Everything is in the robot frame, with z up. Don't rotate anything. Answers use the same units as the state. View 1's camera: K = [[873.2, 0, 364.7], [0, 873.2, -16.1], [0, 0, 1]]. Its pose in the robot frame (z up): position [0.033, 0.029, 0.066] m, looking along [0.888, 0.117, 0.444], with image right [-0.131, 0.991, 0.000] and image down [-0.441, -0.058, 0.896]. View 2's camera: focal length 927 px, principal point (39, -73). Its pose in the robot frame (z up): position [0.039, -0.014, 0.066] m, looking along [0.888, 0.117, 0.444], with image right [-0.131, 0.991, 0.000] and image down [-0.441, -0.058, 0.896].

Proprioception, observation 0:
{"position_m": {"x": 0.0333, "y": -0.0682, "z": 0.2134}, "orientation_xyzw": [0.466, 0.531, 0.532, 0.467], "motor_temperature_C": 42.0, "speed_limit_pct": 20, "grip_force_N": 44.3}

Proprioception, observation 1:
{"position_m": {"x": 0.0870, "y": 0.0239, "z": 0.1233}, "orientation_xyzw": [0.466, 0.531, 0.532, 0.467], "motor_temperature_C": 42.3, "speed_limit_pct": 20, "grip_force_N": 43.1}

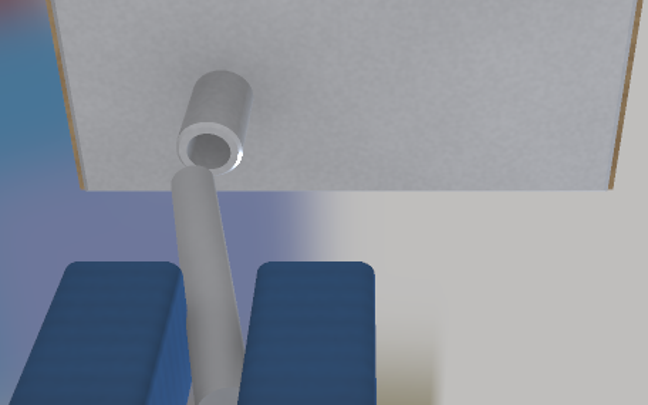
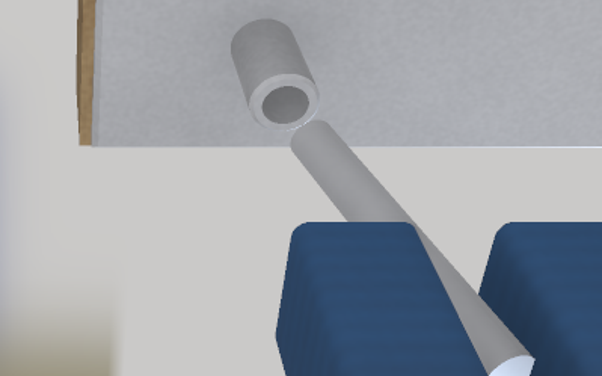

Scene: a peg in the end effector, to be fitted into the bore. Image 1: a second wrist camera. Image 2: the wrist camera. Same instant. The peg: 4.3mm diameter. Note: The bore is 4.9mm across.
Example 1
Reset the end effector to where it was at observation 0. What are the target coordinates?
{"x": 0.0333, "y": -0.0682, "z": 0.2134}
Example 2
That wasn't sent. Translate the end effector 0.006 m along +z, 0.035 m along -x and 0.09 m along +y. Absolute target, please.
{"x": 0.0520, "y": 0.1139, "z": 0.1293}
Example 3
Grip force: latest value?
43.1 N
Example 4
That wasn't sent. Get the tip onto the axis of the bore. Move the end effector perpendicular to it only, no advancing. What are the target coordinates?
{"x": 0.0870, "y": 0.0239, "z": 0.1260}
